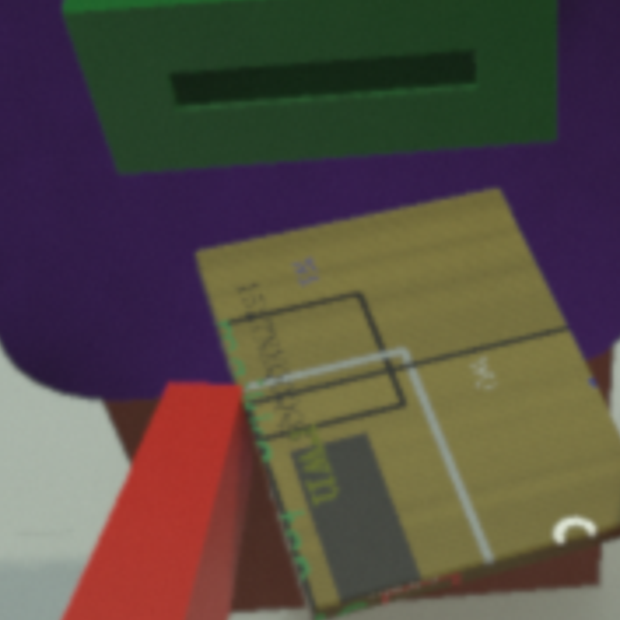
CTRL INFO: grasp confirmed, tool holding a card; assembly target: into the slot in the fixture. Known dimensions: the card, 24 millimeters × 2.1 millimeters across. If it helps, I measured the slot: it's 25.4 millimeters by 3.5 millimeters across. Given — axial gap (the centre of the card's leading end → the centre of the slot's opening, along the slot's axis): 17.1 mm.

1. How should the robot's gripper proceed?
Swing the card's tail end 16 degrees to the left, pivoting on its leading end. Roll it 6 degrees anticlockwise, as seen from its tail end. Shift the card 2.0 mm to the left. Then guide it straight in.
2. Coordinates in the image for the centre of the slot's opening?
(324, 80)
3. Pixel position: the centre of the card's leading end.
(350, 227)
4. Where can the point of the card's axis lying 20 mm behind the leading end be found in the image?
(432, 427)
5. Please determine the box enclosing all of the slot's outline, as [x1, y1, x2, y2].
[168, 52, 476, 108]
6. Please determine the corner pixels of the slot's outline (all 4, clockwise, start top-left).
(168, 75), (474, 52), (476, 85), (178, 108)
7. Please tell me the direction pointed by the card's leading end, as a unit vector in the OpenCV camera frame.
[-0.33, -0.79, 0.52]
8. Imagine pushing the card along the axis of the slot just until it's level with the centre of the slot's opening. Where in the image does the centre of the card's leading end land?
(348, 79)
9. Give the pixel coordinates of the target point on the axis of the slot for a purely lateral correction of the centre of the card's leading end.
(324, 229)
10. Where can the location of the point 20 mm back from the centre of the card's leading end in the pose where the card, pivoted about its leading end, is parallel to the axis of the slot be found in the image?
(353, 438)
